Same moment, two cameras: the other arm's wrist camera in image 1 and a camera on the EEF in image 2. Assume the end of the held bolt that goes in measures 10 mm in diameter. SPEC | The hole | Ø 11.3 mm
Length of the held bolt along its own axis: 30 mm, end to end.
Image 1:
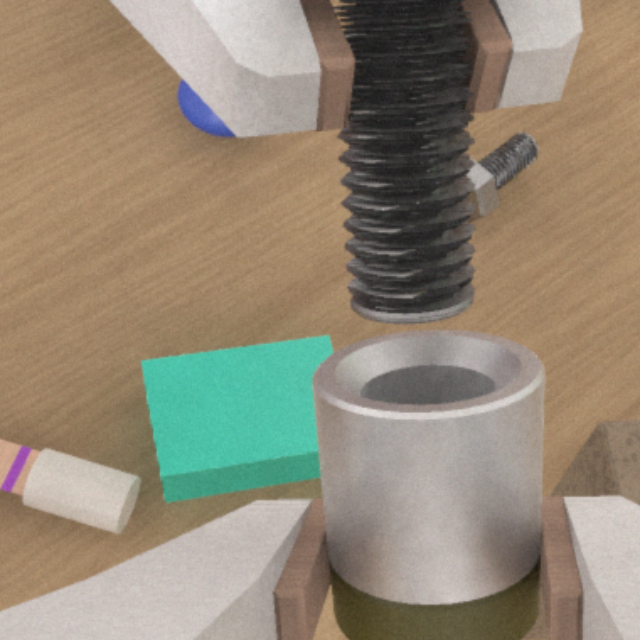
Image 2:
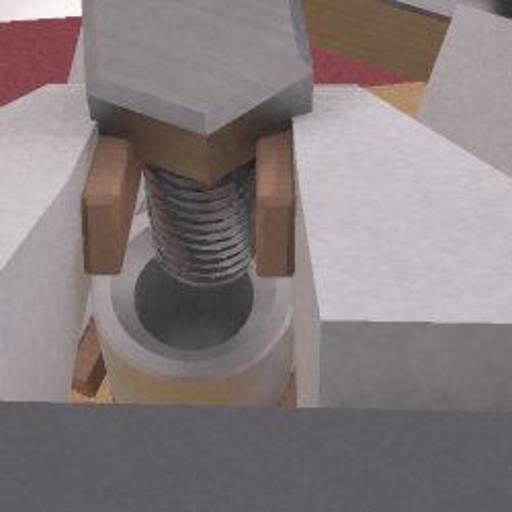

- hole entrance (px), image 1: (427, 367)
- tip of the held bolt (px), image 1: (411, 304)
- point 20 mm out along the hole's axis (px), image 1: (417, 108)
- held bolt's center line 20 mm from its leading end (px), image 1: (401, 20)
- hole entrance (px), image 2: (192, 284)
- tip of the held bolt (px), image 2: (207, 241)
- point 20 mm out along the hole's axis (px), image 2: (182, 164)
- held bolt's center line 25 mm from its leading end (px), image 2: (195, 65)
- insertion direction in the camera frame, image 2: [0.06, 0.58, 0.81]
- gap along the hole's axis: 5.9 mm
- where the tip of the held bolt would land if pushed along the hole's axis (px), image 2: (209, 273)
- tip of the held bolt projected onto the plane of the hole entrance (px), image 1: (414, 375)
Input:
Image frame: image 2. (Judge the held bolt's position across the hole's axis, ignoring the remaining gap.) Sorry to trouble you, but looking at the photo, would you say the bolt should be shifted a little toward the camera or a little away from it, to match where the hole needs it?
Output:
toward
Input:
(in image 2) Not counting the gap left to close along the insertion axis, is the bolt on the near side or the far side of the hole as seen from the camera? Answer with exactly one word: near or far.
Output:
far
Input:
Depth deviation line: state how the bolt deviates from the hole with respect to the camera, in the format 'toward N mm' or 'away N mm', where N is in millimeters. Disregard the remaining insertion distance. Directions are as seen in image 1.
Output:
toward 1.7 mm
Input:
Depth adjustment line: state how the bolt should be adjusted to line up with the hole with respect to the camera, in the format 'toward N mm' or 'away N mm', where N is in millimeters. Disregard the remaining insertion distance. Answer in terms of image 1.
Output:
away 1.7 mm
